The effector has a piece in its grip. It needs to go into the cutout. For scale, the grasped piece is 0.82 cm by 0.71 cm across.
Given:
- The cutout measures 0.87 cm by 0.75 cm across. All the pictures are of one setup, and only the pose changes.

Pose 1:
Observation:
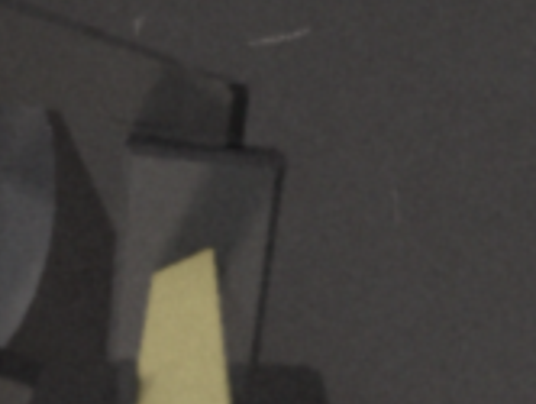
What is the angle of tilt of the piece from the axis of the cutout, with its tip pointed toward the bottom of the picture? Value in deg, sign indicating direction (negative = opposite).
0

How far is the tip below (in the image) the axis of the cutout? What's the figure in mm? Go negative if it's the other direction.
0.0

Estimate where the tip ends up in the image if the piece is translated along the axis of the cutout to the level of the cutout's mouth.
(190, 276)

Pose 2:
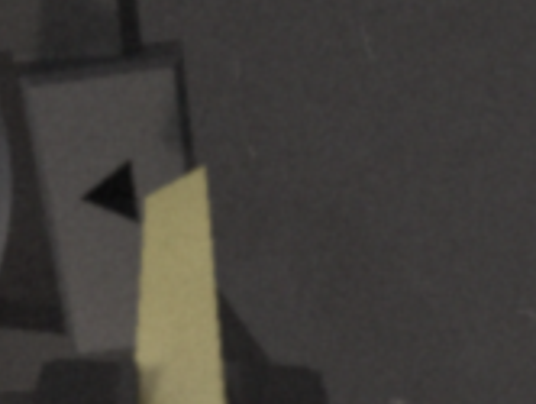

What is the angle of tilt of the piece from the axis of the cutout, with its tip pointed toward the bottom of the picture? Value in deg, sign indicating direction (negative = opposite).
-5

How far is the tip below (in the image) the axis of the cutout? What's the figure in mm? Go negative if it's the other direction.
-1.0

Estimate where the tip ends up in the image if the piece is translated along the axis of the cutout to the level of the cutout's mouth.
(183, 186)

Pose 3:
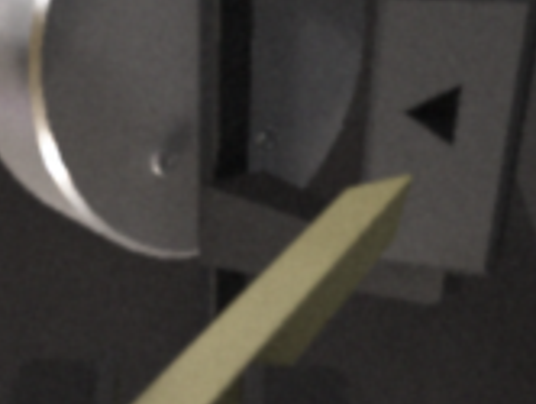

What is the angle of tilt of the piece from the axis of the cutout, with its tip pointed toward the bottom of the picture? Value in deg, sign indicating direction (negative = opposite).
-3

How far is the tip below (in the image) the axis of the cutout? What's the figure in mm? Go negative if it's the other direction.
+3.8

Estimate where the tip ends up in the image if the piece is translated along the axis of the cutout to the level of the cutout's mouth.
(425, 141)

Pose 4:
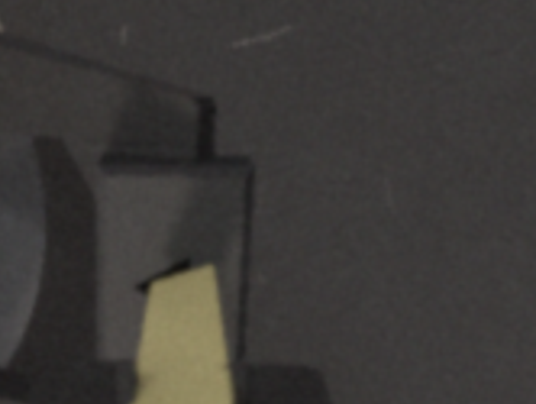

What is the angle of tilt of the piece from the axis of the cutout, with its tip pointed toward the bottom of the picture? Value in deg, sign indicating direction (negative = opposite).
+2

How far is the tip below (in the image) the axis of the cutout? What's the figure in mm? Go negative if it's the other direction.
-0.3

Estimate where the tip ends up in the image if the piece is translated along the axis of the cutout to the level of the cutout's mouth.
(187, 286)

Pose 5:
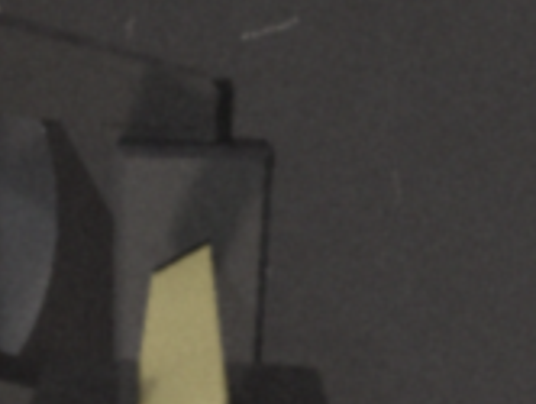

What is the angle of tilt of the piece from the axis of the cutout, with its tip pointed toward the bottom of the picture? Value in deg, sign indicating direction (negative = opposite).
0

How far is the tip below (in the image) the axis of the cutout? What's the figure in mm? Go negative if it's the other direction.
0.0

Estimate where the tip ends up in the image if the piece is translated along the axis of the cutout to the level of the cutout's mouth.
(189, 271)

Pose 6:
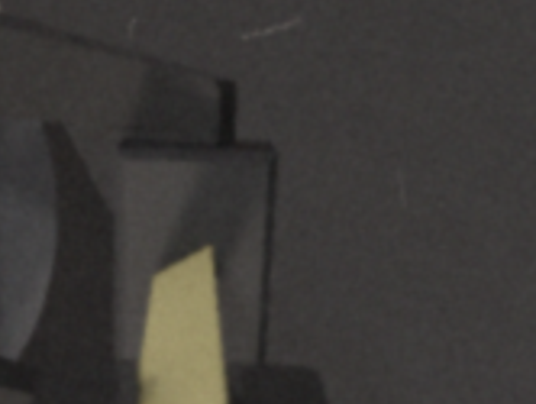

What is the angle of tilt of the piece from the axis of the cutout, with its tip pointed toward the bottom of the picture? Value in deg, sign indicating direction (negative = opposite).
0

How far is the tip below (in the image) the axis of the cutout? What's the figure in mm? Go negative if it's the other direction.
0.0

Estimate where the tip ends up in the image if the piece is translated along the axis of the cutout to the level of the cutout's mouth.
(190, 276)

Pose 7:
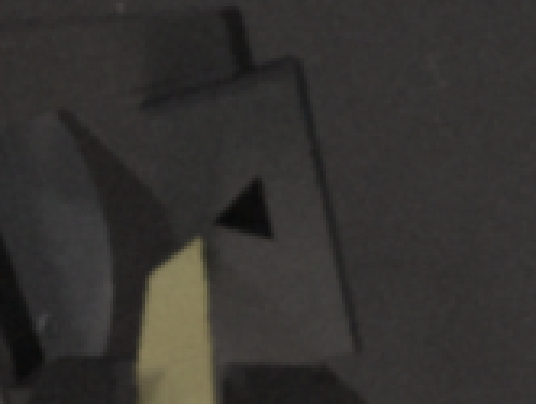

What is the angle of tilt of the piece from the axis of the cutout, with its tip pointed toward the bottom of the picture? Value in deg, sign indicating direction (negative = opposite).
+1

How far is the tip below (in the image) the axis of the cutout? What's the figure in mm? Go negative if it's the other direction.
+7.2

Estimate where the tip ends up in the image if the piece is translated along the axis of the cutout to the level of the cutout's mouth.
(186, 270)

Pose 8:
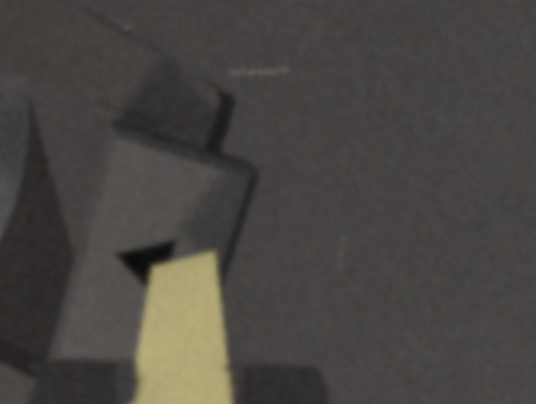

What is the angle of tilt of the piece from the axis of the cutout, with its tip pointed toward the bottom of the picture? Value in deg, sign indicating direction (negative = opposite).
-1

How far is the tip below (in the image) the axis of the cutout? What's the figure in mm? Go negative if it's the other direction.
+0.6

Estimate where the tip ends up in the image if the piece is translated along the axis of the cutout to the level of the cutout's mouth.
(186, 269)
